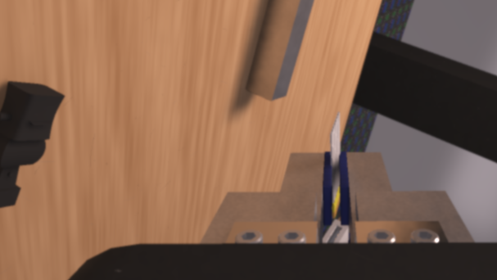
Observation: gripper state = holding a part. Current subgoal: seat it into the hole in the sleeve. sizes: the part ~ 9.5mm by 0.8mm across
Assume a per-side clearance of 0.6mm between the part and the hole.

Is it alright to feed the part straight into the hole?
No. Roll the part 16° clockwise, as seen from its tail end. Move the part 1.7 mm left and 0.5 mm closer to the camera. Then push it straight in.
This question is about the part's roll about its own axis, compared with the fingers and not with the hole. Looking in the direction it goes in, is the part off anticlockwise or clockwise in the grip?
clockwise
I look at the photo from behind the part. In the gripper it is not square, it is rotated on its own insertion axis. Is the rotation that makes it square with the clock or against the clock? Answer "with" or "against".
against
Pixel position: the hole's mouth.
(332, 237)
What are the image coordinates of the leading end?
(336, 207)
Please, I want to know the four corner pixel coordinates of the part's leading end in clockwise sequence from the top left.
(339, 196), (341, 196), (334, 218), (332, 218)
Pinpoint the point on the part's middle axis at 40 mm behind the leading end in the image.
(335, 134)
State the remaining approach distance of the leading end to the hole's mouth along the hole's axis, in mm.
21.3 mm
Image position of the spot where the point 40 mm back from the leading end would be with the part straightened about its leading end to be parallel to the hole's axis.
(336, 135)
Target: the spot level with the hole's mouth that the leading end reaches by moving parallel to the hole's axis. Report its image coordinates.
(337, 235)
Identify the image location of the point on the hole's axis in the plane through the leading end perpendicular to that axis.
(332, 208)
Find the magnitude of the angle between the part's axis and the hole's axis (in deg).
1°
